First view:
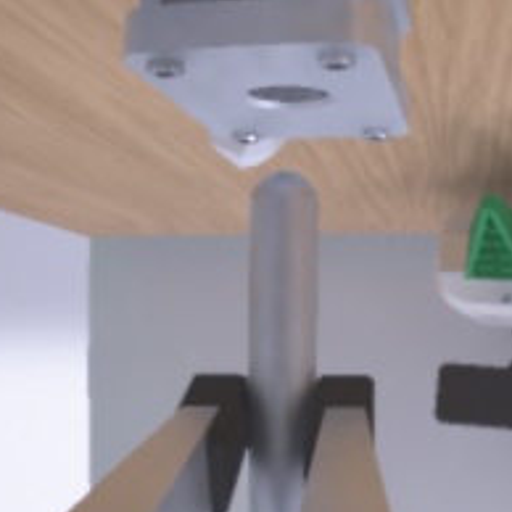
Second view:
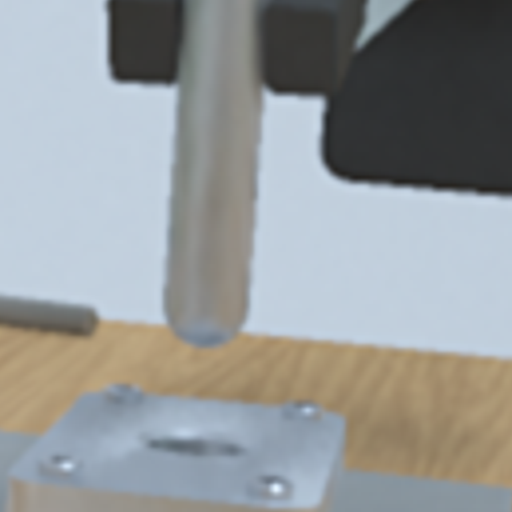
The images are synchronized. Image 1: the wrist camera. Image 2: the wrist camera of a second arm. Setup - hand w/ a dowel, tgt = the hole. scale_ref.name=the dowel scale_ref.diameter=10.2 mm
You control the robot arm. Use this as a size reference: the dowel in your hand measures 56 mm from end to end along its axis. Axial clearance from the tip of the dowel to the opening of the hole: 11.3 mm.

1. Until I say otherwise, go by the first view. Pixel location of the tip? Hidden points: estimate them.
(284, 171)

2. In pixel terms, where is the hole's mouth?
(287, 98)

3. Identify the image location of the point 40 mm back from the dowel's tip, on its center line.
(282, 442)

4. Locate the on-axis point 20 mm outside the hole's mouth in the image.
(284, 229)

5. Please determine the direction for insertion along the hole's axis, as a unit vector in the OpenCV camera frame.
[0.01, -1.00, -0.05]

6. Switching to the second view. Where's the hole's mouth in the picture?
(197, 442)

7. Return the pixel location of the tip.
(203, 346)

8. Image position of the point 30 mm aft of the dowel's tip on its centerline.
(220, 90)

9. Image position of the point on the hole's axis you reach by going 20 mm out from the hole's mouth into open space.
(208, 273)

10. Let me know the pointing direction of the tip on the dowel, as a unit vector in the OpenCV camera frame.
[-0.06, 0.99, 0.09]

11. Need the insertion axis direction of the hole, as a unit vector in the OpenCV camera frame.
[-0.06, 0.99, 0.09]

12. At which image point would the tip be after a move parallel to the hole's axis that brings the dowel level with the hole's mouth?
(197, 442)

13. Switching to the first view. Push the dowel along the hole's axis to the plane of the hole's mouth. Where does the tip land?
(287, 97)

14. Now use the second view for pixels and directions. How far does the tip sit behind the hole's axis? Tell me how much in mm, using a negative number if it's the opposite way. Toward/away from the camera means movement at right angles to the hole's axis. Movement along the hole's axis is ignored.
0.1
